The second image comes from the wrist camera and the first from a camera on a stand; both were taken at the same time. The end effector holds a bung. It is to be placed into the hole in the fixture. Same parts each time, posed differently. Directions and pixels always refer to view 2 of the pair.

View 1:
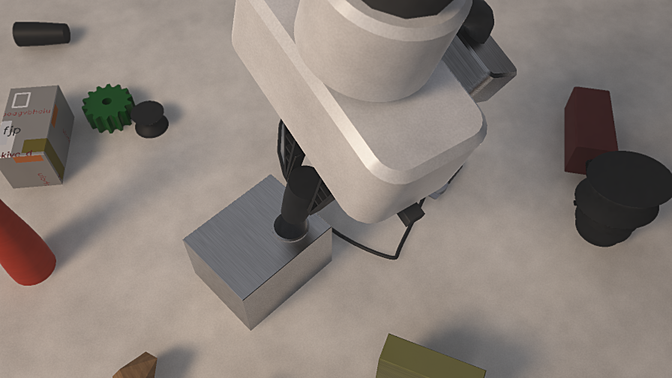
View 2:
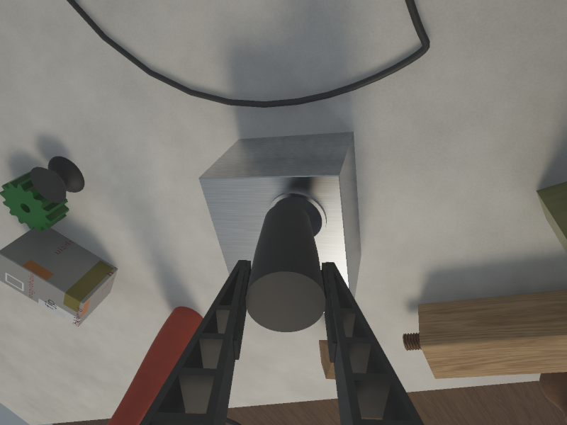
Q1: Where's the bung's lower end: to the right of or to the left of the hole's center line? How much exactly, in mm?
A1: Left, 3 mm
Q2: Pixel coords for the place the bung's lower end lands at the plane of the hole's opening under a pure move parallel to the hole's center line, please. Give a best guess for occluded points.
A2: [293, 209]
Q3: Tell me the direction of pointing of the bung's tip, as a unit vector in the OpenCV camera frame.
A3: [0.03, -0.47, 0.88]

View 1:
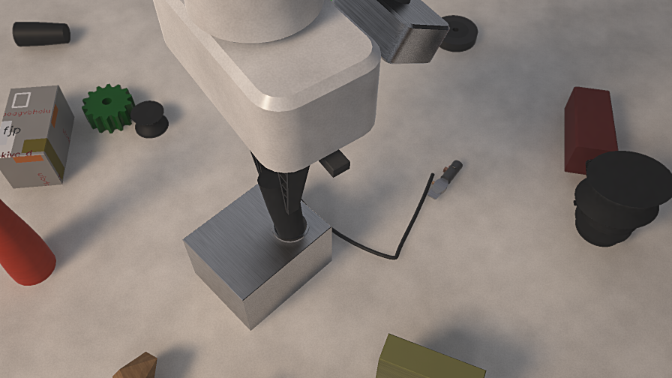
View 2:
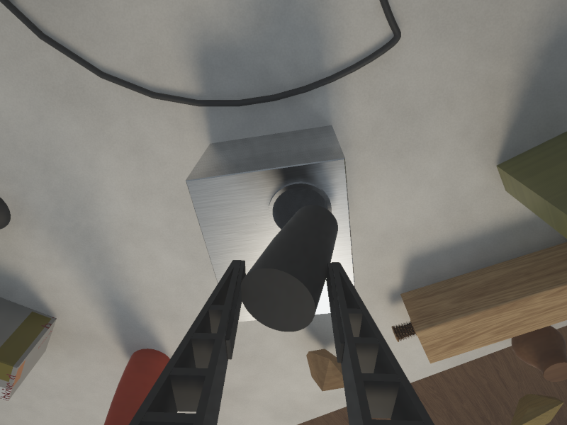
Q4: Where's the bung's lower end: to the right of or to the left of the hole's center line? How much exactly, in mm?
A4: Right, 5 mm
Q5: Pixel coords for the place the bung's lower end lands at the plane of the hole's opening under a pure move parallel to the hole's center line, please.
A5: [314, 218]
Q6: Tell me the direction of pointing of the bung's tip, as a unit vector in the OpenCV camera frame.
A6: [0.33, -0.44, 0.83]

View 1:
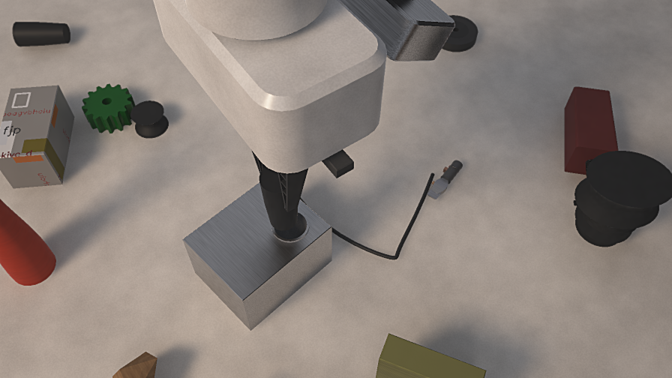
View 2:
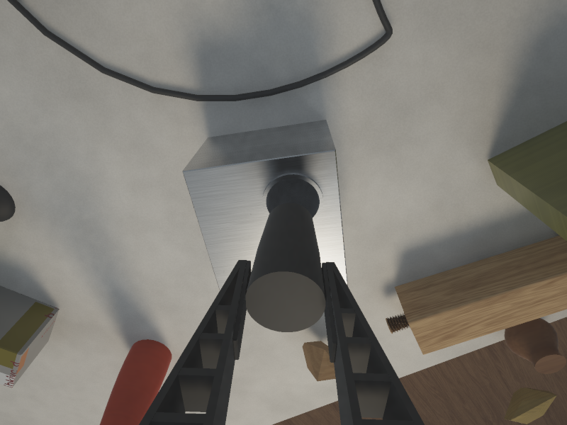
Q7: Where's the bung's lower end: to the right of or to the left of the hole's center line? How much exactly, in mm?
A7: Left, 1 mm
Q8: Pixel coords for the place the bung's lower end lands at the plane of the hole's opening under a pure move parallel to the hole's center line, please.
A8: [290, 211]
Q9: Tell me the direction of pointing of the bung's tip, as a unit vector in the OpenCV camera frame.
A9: [0.06, -0.47, 0.88]
